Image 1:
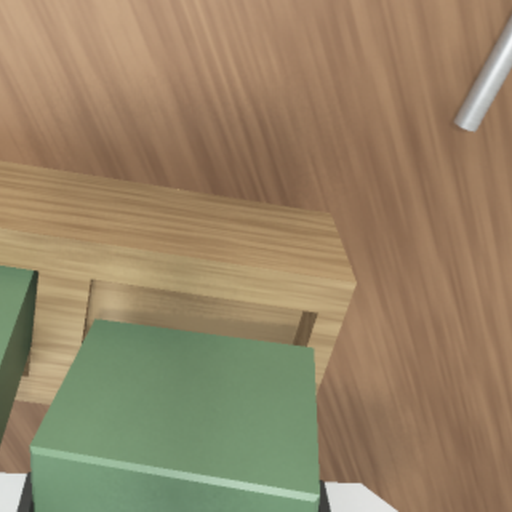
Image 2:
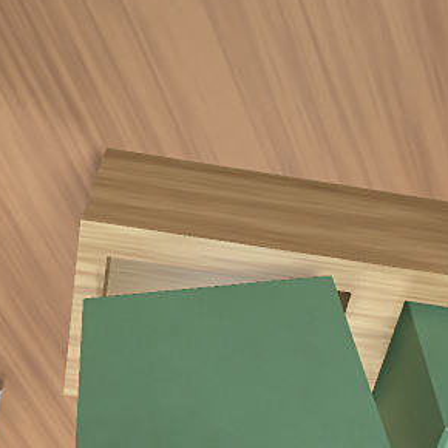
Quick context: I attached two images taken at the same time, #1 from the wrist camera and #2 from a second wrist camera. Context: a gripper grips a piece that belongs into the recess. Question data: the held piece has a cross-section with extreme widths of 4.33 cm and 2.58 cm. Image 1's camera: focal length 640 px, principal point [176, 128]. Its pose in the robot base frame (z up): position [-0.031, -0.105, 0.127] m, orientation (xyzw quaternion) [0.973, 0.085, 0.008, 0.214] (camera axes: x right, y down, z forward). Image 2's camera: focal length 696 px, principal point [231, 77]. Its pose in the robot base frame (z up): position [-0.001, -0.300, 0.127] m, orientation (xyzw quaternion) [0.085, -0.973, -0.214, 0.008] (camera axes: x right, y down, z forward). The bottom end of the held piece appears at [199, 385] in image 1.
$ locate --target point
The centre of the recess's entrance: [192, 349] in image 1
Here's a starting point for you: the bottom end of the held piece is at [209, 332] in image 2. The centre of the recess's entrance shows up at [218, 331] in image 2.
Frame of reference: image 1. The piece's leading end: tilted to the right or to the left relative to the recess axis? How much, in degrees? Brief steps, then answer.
Leading end at [199, 385]
20 mm back along its center line: [183, 462]
If it were straight, that would be at [201, 474]
The difference has a component of 17.9 px to the left
At about 5.74 px/mm, that's 17.9 / 5.74 = 3.1 mm
Its rear end leans asin(3.1 / 20) = 9° that way, so its leading end points to the right
Answer: 9° right
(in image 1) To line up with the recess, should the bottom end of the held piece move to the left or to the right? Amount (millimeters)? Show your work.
Leading end at [199, 385], recess at [192, 349]
Gap along the axis ≈ 5.0 mm
Pushed straight in, it lands at [199, 366]
Its miss has a component of 6.3 px to the right
Scale that way ≈ 4.79 px/mm
Offset = 6.3 / 4.79 = 1.3 mm
Answer: 1.3 mm left
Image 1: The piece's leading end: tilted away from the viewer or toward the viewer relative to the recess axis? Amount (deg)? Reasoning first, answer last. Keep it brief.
If it were straight, the piece would be seen about 47° from end-on
It's seen about 40° from end-on
Its rear end leans 47 - 40 = 7° toward the viewer, so its leading end points away from the viewer
Answer: 7° away
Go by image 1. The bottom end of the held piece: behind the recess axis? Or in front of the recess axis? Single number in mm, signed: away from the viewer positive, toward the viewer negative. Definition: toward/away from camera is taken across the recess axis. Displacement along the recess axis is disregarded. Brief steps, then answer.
Image 1: leading end at [199, 385], recess at [192, 349]
Image 2: leading end at [209, 332], recess at [218, 331]
Let g be the gap along the axis, d the offset away from image 1's camera, and s the offset to the right in image 1
s ≈ 1.3 mm
In image 1 it looks 6.8 mm out along the axis: 0.69 g + 0.72 d = 6.8
In image 2 it looks 0.3 mm out along the axis: 0.7 g - 0.71 d + 0.05 s = 0.3
Solving: g = 5.0 mm, d = 4.6 mm
Answer: 4.6
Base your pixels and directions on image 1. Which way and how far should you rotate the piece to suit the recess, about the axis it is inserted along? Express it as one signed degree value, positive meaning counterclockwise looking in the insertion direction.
-9°
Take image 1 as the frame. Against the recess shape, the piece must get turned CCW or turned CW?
CW
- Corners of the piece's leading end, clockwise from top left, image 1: [99, 320], [310, 348], [299, 449], [100, 418]
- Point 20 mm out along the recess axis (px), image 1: [193, 431]
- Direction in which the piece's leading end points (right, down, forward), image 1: [0.18, -0.30, 0.94]
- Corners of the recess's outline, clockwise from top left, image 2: [107, 256], [351, 292], [318, 399], [93, 367]
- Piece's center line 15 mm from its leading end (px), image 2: [219, 407]
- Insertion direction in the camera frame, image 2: [0.02, -0.42, 0.91]
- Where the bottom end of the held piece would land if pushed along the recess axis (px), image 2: [210, 313]
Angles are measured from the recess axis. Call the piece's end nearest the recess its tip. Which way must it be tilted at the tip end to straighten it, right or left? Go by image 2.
right
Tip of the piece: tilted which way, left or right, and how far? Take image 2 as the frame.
10° to the left
